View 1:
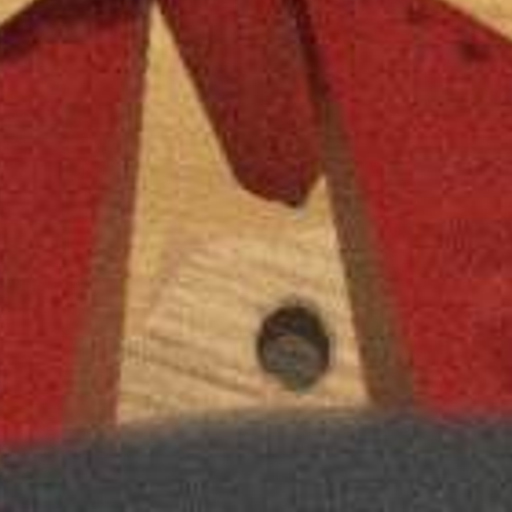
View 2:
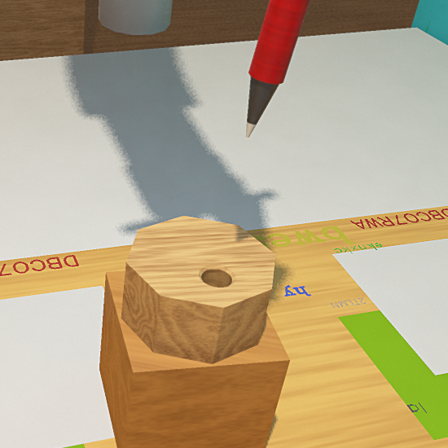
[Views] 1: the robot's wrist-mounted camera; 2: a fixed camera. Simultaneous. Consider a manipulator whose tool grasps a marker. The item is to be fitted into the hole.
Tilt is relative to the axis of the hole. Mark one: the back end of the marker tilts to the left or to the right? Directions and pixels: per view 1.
left

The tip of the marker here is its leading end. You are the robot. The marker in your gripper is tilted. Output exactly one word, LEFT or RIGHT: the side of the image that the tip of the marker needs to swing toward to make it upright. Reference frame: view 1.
LEFT

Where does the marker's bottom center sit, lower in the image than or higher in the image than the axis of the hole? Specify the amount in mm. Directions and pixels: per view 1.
higher, 1.9 mm

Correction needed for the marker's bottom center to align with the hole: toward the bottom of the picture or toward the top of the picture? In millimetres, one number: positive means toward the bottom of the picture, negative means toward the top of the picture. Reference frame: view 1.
1.9

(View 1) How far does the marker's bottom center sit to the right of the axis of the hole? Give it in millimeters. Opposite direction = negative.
-0.5

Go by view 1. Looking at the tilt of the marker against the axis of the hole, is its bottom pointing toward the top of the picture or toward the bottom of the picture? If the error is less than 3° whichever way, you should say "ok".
ok
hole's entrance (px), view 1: (293, 345)
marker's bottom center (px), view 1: (299, 207)
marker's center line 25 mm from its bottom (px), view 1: (275, 137)
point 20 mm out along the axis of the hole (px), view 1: (295, 314)
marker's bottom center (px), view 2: (247, 136)
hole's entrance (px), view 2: (217, 275)
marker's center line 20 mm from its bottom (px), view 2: (263, 84)
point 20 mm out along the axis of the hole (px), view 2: (224, 236)
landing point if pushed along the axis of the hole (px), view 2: (220, 278)
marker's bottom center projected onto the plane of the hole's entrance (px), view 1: (289, 333)

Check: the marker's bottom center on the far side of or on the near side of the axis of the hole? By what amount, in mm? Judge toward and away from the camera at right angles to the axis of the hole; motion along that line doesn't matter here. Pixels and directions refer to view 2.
near side, 1.2 mm

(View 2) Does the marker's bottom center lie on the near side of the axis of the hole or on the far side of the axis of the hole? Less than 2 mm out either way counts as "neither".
neither
